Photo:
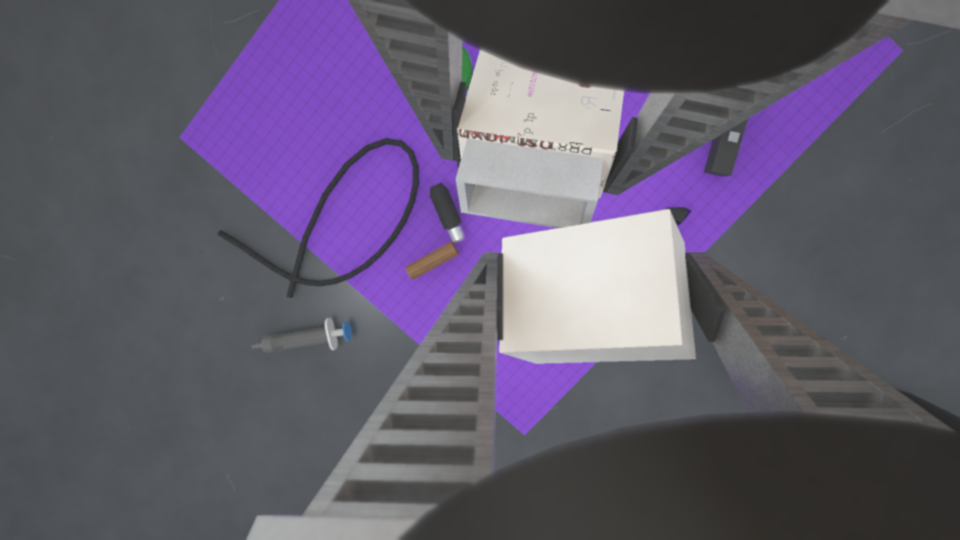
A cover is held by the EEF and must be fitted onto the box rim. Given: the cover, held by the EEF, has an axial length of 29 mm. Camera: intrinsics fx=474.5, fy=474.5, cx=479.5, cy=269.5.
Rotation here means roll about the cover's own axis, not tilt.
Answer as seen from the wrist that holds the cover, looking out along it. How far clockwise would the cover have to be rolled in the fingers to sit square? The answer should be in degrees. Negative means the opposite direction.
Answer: 27
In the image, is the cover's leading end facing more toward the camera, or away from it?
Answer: Away
